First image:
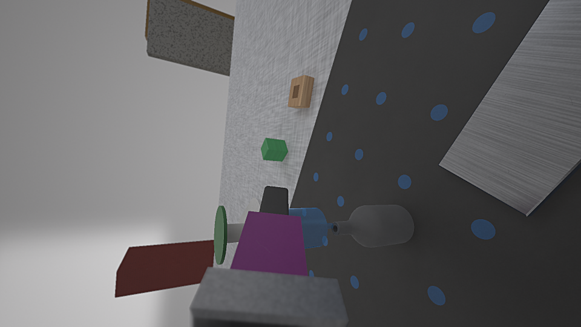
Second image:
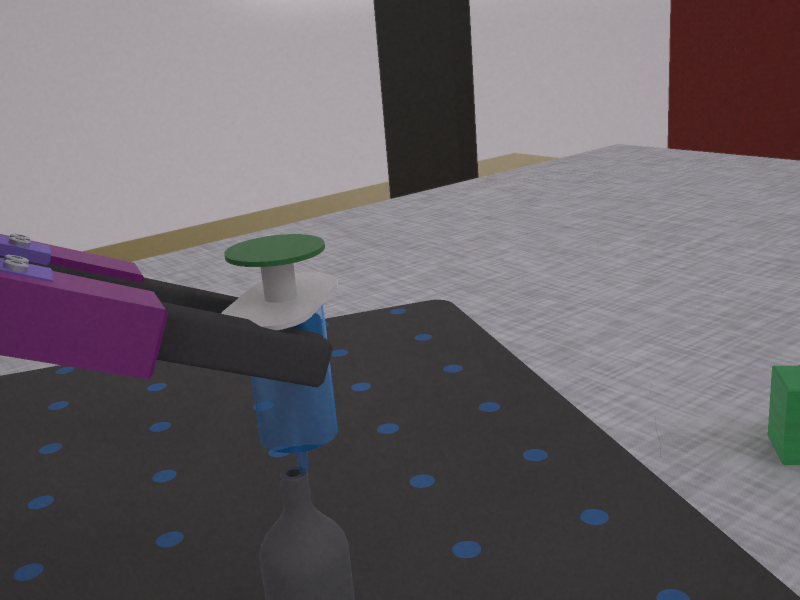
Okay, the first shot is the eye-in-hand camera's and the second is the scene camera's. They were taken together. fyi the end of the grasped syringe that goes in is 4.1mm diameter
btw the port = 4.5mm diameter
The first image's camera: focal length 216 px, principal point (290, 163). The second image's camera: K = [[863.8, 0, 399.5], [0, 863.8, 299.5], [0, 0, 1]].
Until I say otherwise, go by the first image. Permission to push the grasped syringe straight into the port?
No. Shift the grasped syringe 2 mm down in the image and 3 mm toward the camera. Then guide it straight in.
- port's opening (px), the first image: (335, 228)
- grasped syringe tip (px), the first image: (331, 225)
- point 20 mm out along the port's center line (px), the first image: (308, 230)
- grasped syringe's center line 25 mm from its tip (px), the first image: (298, 228)
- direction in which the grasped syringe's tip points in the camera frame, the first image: [0.89, 0.07, 0.46]
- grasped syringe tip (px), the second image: (303, 469)
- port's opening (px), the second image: (293, 473)
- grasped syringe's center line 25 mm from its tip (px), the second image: (294, 396)
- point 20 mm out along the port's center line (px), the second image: (285, 414)
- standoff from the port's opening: 0 mm
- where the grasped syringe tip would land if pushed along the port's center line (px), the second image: (303, 470)
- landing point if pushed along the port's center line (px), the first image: (332, 225)
